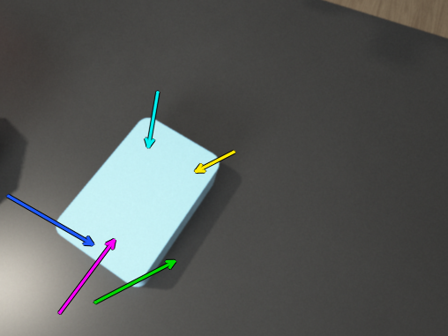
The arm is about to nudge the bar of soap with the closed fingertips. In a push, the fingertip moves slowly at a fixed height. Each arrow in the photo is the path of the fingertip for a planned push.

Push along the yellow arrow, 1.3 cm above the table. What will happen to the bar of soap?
It slides along with almost no turn.
